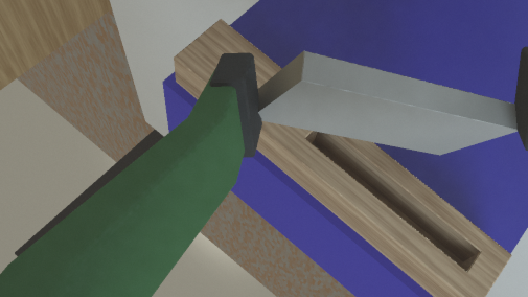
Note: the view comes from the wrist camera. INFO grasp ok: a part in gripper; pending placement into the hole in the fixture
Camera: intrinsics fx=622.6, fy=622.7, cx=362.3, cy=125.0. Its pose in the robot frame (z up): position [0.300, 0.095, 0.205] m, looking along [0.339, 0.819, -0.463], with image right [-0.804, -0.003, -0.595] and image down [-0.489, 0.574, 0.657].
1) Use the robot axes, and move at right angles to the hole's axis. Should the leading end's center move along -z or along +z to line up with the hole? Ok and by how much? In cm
+z, 0.31 cm
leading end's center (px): x=352, y=126
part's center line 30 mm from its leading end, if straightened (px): x=378, y=74
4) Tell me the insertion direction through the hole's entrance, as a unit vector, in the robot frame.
[0.27, 0.96, 0.00]
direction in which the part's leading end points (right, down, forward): [-0.47, 0.22, 0.86]
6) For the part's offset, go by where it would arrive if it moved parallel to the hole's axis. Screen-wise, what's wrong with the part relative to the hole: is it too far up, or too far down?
It's too far up on the screen.
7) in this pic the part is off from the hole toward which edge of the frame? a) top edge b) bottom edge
a
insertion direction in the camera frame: [-0.22, 0.42, 0.88]
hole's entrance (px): x=392, y=194
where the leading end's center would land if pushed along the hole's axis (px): x=344, y=142
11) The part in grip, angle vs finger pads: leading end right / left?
left
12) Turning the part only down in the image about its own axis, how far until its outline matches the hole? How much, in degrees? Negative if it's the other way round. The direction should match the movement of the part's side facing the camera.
-38
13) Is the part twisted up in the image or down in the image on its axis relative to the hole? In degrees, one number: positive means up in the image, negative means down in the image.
-38
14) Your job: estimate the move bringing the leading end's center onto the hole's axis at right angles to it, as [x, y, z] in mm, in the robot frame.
[-19.9, 5.6, 3.1]
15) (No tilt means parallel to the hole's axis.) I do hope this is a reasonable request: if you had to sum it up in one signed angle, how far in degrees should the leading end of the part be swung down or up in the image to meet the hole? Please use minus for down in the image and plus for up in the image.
-10°
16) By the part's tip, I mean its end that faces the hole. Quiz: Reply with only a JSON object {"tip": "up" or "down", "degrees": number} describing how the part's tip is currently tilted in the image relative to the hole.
{"tip": "up", "degrees": 10}
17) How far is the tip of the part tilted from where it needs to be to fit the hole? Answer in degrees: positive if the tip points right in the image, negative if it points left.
-15°
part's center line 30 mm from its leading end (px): x=408, y=99
